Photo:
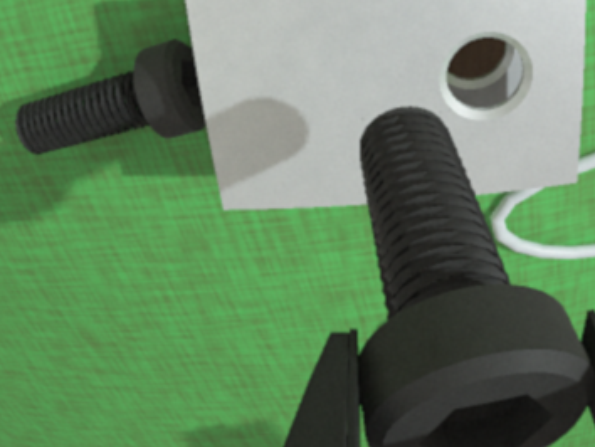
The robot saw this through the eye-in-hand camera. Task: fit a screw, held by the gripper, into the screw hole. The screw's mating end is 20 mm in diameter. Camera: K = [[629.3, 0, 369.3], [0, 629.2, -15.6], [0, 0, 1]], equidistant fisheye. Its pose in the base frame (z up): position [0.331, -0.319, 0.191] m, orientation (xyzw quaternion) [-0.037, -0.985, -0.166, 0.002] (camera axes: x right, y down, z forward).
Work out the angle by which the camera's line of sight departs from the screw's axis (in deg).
35
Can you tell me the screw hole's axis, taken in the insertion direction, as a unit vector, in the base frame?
[0.00, 0.10, -1.00]
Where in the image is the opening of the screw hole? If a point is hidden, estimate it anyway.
(486, 77)
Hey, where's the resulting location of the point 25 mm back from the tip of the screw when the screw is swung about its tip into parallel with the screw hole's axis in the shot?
(412, 209)
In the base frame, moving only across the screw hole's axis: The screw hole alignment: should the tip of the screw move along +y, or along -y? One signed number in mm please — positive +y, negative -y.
+0.3
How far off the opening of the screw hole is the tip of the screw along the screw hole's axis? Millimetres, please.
33.0 mm
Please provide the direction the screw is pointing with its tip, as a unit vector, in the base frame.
[0.10, -0.02, -1.00]
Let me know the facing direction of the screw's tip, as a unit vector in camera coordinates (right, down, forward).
[-0.11, -0.34, 0.94]
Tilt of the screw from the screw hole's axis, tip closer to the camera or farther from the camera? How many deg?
8° closer
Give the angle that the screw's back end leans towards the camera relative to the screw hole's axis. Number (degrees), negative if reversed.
-8
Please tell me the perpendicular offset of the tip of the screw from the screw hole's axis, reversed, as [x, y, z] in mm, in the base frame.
[-23.8, 0.3, 0.0]
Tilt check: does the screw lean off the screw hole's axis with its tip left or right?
Left
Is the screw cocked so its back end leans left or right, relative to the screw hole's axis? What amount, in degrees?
4° right
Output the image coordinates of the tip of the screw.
(404, 143)
